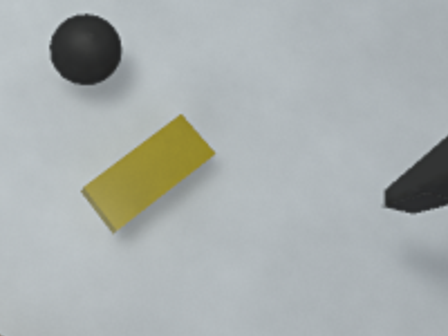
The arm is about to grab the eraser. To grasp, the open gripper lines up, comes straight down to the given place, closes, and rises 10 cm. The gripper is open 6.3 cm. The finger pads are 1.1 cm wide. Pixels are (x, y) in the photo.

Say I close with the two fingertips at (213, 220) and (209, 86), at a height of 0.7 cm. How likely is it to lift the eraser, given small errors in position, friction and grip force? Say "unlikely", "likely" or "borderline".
unlikely
